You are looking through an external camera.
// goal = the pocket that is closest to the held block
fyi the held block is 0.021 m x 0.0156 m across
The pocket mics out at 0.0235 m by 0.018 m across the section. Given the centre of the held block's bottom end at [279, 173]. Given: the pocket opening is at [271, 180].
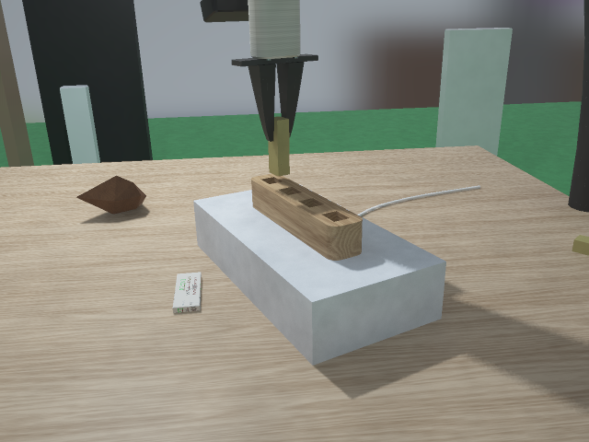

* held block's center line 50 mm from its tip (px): [278, 131]
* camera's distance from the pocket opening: 63.8 cm
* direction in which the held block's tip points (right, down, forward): [0.01, 0.93, 0.36]
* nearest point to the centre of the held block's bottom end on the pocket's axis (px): [271, 173]
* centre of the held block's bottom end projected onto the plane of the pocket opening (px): [279, 180]
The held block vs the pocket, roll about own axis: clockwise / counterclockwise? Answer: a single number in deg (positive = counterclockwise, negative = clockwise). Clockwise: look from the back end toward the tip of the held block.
+4
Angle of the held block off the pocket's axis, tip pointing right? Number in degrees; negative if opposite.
-1
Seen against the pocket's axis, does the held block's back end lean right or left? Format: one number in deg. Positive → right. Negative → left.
+1
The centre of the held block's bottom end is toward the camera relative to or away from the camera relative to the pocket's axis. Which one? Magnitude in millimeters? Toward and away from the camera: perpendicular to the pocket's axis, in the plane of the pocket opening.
Unclear from this view: somewhere between 12 mm toward and 5 mm away. A closer look or another angle would help.
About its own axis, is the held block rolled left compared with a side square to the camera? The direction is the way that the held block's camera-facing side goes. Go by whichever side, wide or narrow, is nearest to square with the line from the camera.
no
